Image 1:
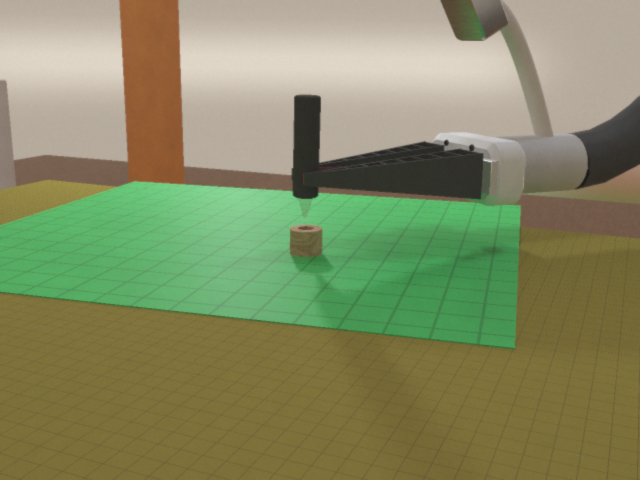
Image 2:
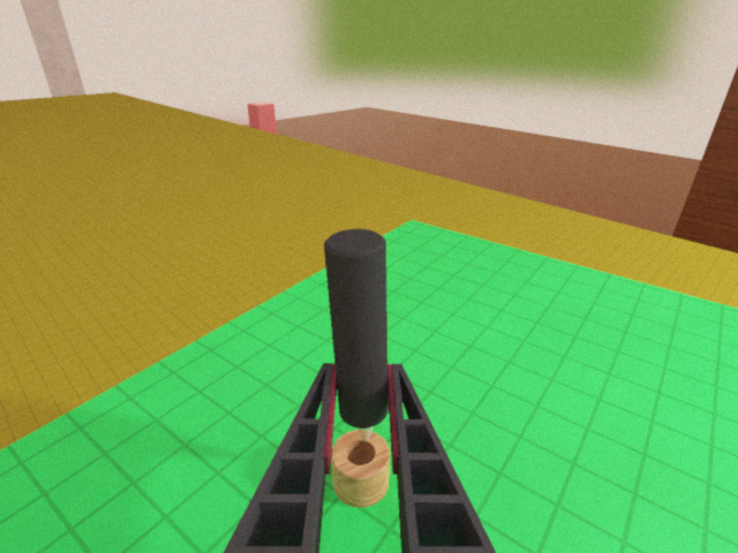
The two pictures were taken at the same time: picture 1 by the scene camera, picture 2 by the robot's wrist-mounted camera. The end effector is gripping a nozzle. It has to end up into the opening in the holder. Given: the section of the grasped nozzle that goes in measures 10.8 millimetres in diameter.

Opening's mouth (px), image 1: (306, 228)
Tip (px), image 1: (304, 217)
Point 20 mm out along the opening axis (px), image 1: (306, 199)
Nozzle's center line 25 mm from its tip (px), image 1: (305, 182)
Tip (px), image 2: (365, 439)
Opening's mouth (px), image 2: (360, 452)
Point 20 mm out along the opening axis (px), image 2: (360, 415)
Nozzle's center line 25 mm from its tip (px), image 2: (362, 390)
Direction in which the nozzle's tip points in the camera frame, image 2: [0.03, 0.87, 0.50]
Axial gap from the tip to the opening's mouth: 0.0069 m
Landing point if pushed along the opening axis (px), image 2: (365, 451)
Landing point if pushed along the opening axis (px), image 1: (304, 227)

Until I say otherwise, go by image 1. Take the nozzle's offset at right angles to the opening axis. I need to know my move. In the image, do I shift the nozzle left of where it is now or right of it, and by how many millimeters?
Right of it, 0.9 mm

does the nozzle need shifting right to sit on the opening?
yes

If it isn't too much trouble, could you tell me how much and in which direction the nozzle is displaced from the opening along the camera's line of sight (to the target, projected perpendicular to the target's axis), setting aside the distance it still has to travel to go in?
1.6 mm away from the camera

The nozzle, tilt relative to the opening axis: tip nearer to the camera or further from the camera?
Further
